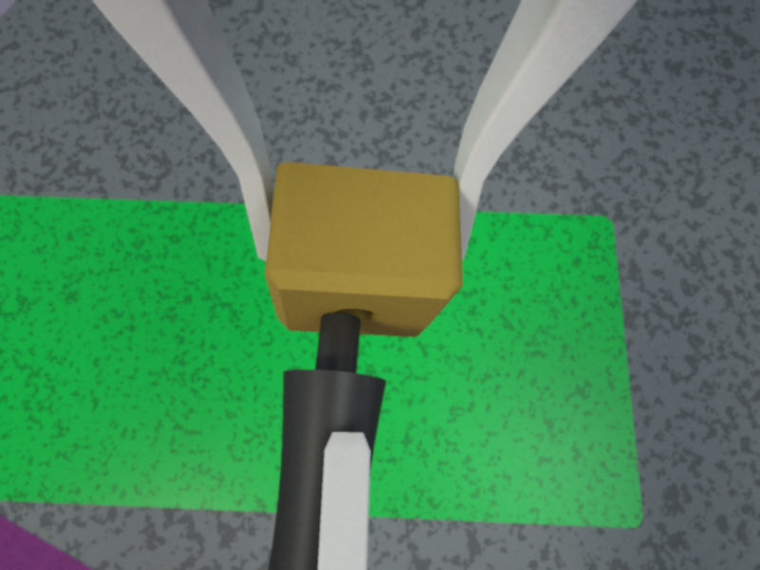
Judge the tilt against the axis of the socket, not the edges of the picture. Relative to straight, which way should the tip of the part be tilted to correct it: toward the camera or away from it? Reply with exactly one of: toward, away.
away
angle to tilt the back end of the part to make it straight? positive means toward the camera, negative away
+2°
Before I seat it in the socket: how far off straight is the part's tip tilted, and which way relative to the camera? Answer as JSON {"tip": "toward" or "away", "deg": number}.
{"tip": "toward", "deg": 2}
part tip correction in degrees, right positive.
-3
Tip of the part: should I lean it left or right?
Left.
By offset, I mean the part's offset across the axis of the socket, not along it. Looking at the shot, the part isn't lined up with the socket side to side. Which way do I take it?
Right
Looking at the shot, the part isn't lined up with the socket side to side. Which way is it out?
Left
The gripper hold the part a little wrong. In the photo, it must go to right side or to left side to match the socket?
Right side
